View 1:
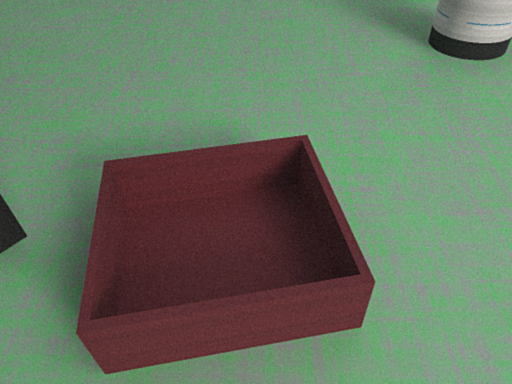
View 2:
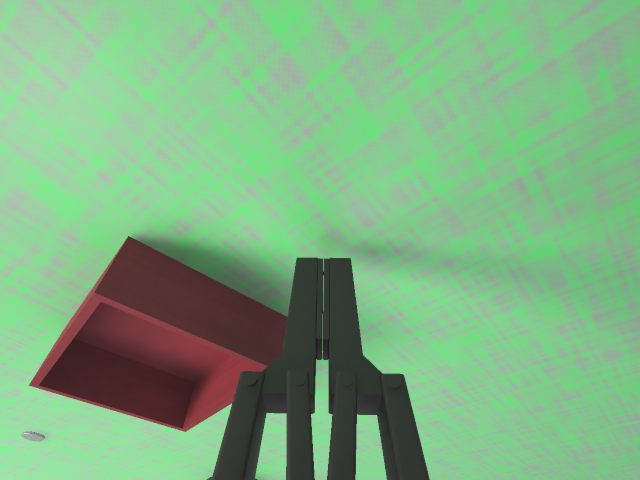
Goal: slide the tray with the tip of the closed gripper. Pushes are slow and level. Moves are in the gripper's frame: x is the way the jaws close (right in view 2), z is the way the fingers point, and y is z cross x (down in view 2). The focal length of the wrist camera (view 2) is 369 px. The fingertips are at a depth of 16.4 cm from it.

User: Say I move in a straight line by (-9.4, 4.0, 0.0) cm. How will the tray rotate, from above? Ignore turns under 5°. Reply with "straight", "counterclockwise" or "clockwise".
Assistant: counterclockwise
